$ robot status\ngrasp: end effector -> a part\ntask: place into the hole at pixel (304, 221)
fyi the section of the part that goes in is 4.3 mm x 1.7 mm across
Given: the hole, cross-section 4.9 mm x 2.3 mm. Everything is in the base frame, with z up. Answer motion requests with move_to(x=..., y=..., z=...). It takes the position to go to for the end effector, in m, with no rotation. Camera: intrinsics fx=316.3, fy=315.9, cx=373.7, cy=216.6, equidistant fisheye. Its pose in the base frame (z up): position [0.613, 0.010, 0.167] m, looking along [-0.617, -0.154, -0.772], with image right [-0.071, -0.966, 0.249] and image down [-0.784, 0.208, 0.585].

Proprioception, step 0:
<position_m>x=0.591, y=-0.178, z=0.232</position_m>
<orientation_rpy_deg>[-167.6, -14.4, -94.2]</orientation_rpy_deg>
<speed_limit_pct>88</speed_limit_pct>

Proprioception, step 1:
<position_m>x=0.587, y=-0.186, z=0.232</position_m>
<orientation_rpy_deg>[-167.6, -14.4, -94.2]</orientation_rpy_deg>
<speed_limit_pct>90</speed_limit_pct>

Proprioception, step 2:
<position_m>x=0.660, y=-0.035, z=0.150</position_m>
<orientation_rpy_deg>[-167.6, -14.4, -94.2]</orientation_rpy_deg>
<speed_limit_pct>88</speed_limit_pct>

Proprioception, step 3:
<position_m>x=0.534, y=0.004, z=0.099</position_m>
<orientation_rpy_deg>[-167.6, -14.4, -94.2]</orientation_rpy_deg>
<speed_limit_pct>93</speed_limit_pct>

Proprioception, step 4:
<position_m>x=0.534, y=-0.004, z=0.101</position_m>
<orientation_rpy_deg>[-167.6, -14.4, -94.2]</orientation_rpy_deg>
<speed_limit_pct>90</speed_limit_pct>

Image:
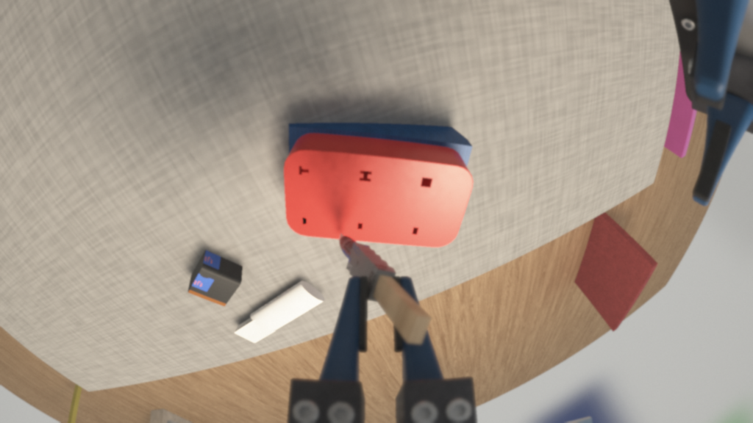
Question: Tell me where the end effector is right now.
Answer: x=0.534, y=-0.004, z=0.101
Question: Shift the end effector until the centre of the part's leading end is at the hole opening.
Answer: move_to(x=0.543, y=0.013, z=0.093)
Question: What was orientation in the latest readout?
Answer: [-167.6, -14.4, -94.2]
